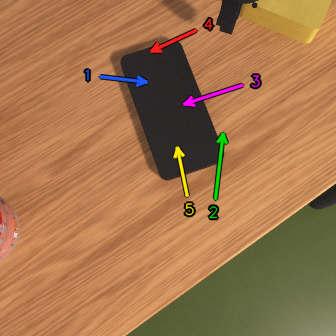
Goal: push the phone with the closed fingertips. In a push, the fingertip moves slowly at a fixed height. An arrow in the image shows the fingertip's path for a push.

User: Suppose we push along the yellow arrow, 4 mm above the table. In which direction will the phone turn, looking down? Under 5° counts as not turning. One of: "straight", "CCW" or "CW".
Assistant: straight
